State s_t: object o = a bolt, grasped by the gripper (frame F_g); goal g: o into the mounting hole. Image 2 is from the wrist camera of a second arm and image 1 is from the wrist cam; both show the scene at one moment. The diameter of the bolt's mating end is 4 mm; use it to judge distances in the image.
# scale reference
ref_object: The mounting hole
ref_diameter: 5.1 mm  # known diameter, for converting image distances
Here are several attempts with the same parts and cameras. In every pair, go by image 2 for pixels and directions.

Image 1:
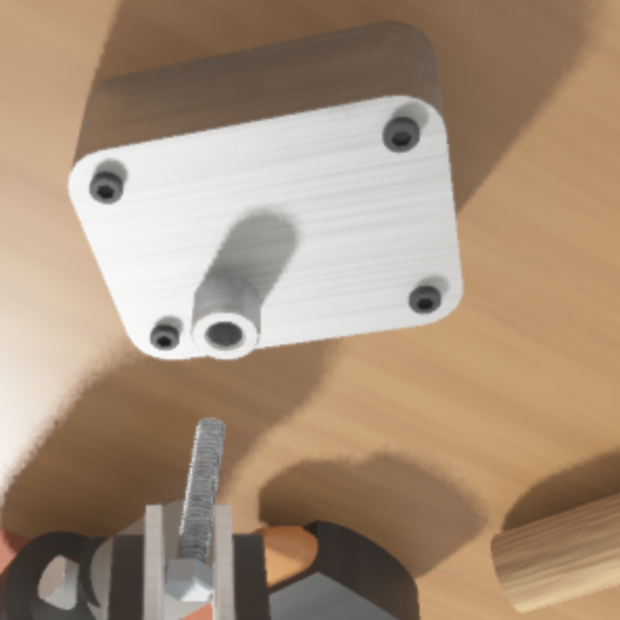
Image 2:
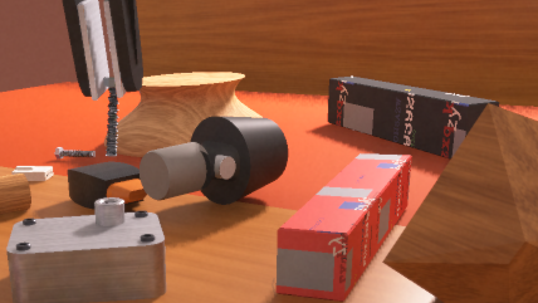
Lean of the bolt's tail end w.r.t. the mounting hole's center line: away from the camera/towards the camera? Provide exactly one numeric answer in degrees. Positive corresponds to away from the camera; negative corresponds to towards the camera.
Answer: +5

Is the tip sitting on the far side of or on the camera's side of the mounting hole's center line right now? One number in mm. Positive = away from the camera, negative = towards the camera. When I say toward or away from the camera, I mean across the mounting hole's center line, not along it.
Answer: +2
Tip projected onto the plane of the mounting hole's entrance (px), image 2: x=113, y=199

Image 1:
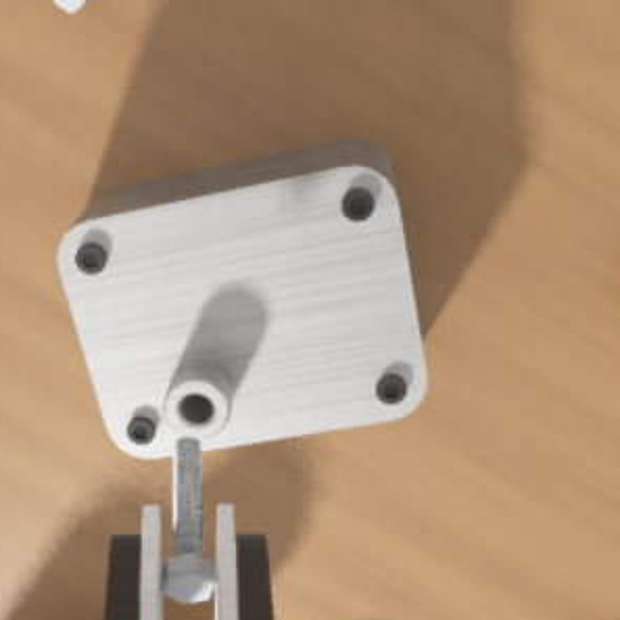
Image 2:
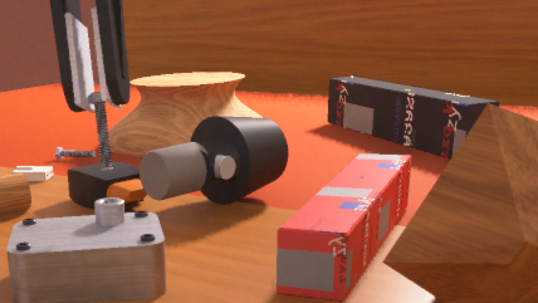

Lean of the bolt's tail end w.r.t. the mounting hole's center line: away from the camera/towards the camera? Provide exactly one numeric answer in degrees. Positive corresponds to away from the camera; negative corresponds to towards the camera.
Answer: +18

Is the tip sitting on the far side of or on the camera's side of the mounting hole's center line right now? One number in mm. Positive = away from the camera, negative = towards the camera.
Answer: 0
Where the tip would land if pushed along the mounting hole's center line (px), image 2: x=109, y=200

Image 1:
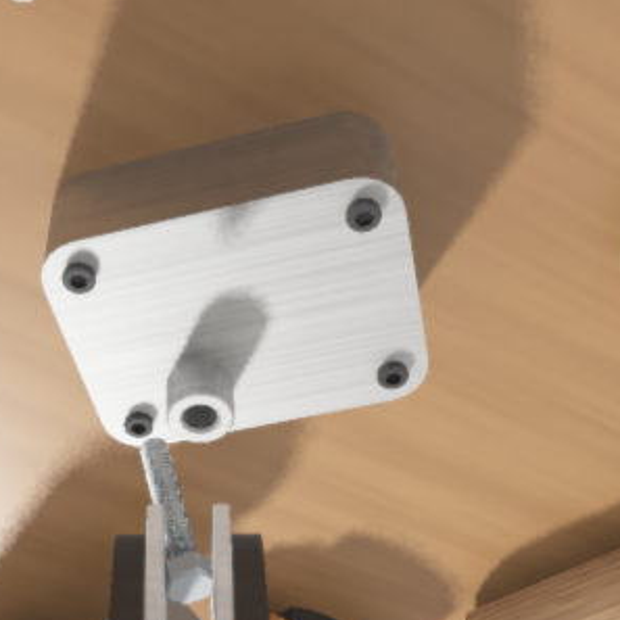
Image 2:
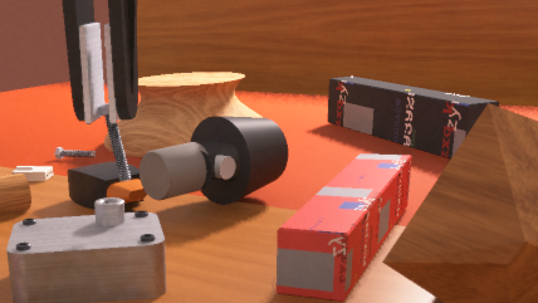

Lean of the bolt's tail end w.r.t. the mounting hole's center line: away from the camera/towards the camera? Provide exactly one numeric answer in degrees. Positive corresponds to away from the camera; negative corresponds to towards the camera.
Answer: +3

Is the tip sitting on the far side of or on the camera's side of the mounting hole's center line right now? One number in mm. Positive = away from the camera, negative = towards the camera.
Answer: -3
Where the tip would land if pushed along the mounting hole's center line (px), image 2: x=127, y=202

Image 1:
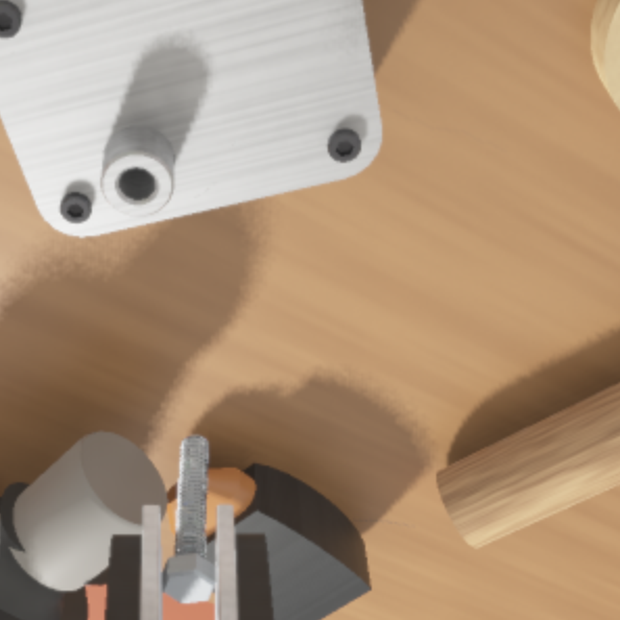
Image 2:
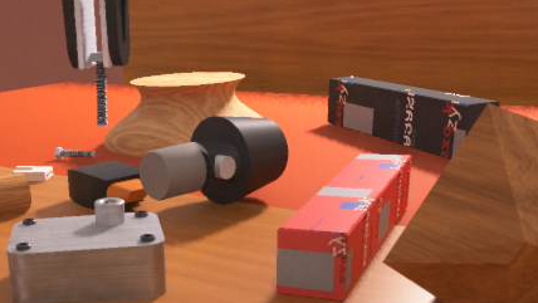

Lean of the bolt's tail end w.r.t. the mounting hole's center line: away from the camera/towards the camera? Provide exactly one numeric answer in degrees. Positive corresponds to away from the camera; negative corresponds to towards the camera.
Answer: +1

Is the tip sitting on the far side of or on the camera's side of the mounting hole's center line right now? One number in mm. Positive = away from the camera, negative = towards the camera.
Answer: +30
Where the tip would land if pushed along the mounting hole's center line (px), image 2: x=105, y=181
